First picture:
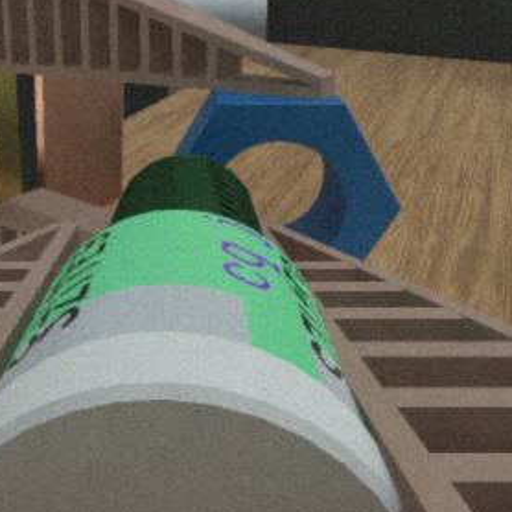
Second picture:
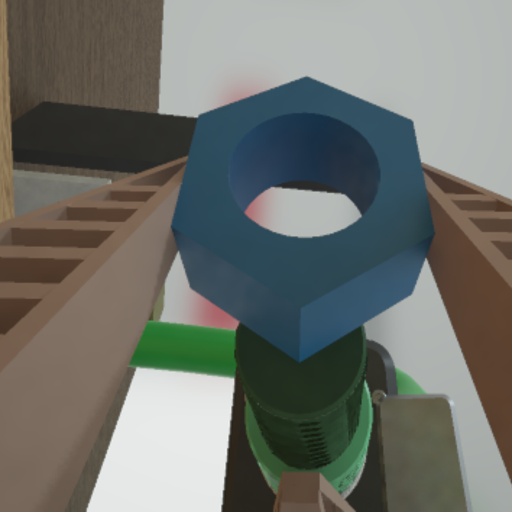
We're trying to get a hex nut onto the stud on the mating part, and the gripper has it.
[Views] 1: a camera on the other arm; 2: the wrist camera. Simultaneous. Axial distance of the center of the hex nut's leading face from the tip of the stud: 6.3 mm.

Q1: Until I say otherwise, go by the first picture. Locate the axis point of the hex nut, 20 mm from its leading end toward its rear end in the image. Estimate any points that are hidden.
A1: [265, 174]
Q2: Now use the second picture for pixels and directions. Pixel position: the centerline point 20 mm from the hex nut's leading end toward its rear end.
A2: [304, 169]
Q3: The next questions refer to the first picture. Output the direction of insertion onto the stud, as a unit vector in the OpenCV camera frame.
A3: [-0.05, 0.17, -0.98]
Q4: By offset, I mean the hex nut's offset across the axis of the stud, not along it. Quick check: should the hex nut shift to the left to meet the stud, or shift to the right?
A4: It should shift to the left.
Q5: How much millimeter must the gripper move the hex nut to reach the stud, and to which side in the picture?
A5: 16 mm to the left
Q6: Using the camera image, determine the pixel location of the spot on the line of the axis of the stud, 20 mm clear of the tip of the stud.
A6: [186, 187]
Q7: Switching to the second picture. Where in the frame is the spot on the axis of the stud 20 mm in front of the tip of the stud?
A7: [294, 288]
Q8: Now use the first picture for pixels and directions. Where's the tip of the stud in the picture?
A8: [185, 218]
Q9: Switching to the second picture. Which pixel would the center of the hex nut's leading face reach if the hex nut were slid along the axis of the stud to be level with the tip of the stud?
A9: [303, 250]
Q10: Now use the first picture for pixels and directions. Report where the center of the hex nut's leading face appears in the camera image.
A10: [277, 207]
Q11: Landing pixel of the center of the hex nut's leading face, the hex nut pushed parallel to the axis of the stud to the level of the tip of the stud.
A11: [282, 218]
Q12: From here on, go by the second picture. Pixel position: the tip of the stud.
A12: [300, 339]
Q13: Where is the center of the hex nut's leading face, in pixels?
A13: [302, 233]
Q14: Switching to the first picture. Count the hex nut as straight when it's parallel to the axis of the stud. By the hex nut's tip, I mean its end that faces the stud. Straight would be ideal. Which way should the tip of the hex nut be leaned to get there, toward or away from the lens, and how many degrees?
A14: Toward the lens, 3°
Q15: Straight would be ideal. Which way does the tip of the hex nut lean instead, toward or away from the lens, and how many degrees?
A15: Away from the lens, 3°
